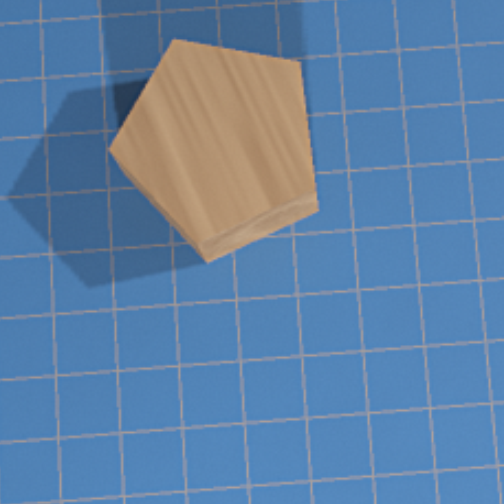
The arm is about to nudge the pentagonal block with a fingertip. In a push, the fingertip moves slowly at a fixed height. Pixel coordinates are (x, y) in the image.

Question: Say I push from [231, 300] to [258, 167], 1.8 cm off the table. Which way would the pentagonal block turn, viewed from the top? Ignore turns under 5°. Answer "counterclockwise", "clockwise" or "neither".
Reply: counterclockwise
